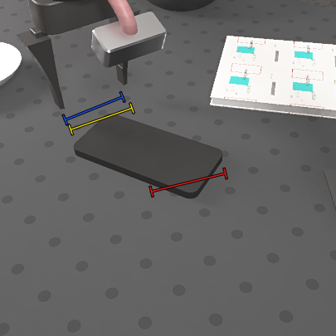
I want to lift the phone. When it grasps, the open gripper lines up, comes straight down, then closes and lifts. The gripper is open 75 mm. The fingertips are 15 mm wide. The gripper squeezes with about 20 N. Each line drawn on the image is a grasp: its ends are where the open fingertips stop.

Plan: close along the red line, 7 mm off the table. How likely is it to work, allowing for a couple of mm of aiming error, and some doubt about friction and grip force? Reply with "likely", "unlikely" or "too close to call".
unlikely
